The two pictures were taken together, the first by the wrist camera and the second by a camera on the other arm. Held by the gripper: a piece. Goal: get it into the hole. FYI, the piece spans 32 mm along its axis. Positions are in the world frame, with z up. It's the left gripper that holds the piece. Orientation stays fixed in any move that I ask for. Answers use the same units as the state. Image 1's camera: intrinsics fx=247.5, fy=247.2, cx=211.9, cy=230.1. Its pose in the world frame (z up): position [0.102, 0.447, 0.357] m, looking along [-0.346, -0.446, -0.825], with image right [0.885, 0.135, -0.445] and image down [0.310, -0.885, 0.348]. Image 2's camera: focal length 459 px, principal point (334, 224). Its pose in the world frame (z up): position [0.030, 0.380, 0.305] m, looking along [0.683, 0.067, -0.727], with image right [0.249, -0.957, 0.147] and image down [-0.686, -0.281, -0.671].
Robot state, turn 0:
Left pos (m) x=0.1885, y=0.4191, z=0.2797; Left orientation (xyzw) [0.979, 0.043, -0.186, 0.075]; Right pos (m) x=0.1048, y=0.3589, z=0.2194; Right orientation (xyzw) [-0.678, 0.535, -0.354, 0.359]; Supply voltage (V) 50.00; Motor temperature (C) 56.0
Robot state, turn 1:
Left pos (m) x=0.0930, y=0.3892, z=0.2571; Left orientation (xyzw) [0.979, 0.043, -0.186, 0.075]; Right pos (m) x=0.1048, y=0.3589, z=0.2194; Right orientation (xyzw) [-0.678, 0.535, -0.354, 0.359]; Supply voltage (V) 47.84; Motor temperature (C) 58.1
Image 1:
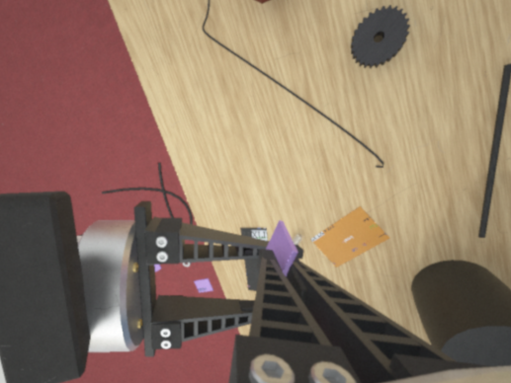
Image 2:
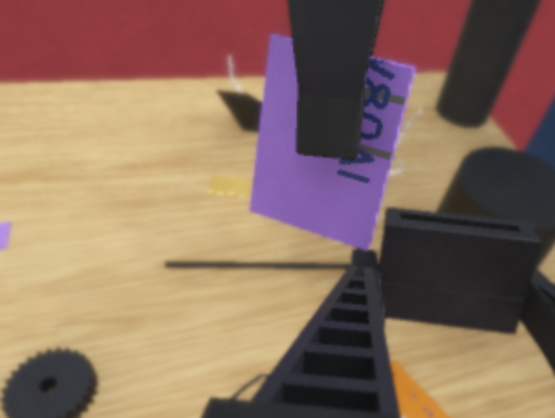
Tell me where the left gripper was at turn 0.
x=0.1885, y=0.4191, z=0.2797
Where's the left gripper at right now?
x=0.0930, y=0.3892, z=0.2571
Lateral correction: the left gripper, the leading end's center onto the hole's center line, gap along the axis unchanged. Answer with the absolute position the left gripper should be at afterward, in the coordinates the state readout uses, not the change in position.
x=0.1105, y=0.3604, z=0.2554
